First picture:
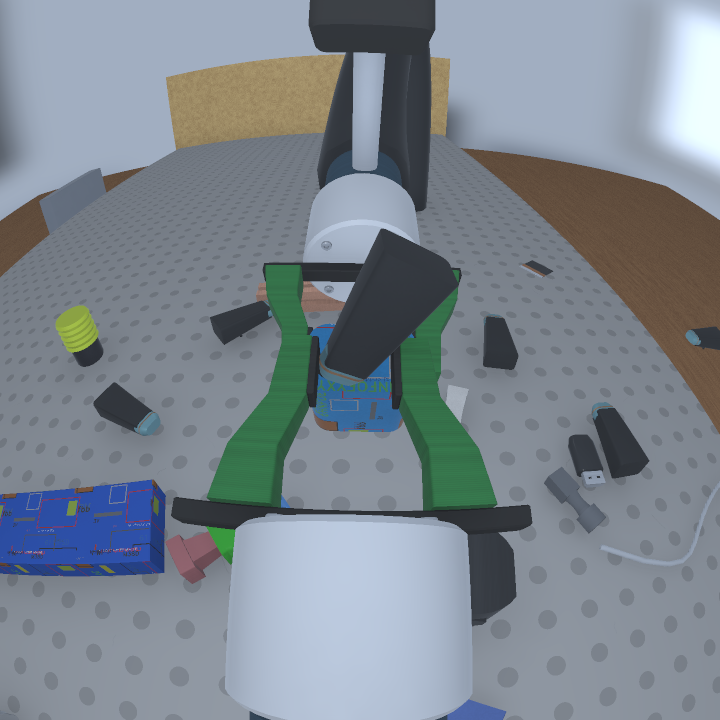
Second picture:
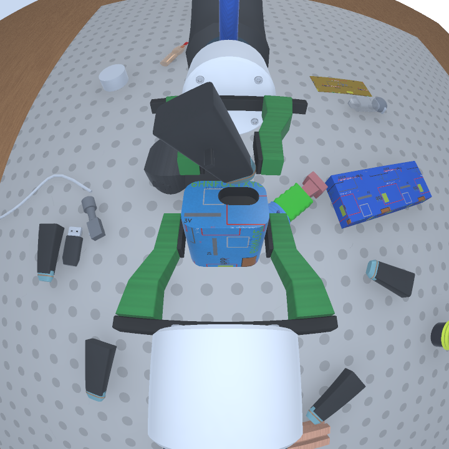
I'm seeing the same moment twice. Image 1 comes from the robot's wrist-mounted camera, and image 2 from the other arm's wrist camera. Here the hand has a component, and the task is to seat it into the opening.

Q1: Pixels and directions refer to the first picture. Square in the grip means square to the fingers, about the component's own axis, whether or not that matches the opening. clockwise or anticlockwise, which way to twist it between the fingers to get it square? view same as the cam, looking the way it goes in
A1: clockwise
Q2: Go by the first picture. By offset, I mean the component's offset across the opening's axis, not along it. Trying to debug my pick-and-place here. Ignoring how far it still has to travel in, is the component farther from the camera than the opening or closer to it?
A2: Closer
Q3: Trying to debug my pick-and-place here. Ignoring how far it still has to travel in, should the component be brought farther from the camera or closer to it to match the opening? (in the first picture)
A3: Farther
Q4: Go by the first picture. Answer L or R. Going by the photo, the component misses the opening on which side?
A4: L
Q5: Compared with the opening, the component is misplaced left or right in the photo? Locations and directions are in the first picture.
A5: Left
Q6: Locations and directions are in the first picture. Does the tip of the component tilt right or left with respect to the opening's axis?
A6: left
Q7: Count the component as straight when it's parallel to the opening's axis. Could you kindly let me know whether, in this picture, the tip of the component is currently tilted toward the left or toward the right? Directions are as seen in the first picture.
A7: The tip is tilted toward the left.
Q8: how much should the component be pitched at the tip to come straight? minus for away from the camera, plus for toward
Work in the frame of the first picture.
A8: -14°
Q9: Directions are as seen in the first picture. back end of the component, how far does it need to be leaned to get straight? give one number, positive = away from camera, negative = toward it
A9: -14°
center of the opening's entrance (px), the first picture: (343, 365)
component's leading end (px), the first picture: (337, 375)
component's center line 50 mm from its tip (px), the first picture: (416, 261)
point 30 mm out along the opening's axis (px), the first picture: (342, 315)
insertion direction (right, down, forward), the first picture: [-0.03, 0.51, 0.86]
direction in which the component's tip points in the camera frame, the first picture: [-0.47, 0.64, 0.61]
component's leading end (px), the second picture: (242, 176)
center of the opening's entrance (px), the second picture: (238, 195)
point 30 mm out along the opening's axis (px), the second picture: (241, 146)
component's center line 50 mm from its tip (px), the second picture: (184, 110)
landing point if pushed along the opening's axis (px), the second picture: (242, 185)
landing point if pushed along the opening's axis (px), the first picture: (337, 383)
